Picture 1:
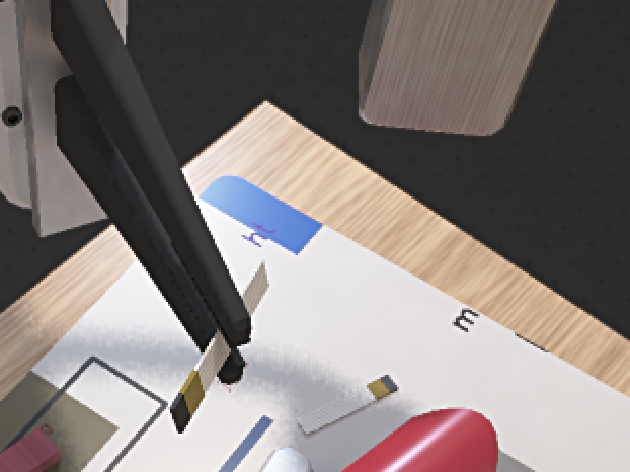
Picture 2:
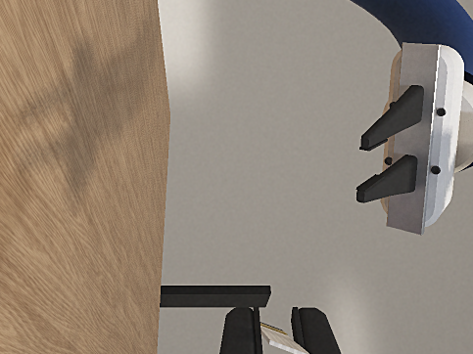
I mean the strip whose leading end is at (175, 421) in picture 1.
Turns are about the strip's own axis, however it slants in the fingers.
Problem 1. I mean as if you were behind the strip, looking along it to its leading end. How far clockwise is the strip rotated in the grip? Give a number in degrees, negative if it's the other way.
19

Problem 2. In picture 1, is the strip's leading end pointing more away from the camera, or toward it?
Toward
